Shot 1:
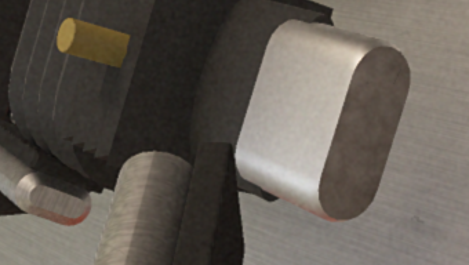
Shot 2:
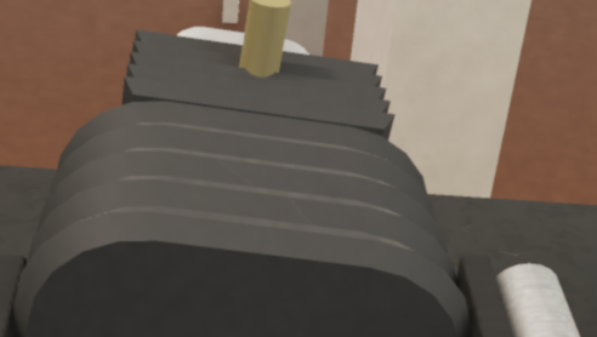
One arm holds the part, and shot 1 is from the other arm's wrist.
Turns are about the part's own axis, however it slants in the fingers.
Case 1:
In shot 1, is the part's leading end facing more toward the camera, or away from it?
Toward

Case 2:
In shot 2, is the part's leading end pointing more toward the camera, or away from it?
Away

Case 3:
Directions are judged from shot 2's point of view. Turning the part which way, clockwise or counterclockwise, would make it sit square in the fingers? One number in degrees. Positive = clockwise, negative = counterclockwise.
-9
